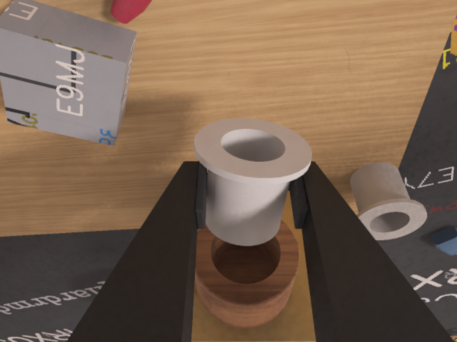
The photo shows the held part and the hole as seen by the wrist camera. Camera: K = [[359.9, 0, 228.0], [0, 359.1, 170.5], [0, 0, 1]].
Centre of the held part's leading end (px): [242, 218]
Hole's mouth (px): [245, 250]
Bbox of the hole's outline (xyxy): [210, 221, 280, 283]
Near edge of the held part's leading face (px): [241, 245]
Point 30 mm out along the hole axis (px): [249, 202]
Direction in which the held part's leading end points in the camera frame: [-0.09, 0.83, 0.56]
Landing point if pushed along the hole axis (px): [240, 250]
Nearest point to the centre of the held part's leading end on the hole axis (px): [248, 218]
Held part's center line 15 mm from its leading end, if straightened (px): [243, 189]
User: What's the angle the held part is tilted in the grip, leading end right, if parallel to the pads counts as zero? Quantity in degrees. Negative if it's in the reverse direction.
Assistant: -5
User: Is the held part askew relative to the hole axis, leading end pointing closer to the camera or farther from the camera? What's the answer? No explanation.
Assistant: Closer
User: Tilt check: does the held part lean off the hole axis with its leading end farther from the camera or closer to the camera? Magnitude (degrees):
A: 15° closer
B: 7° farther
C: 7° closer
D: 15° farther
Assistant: A
